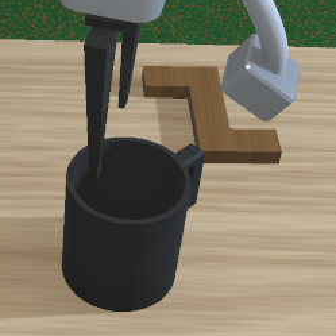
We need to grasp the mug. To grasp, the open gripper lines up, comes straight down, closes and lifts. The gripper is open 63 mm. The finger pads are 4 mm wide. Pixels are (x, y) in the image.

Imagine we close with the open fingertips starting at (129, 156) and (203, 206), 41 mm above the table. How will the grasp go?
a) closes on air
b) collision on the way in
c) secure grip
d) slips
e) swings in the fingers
c
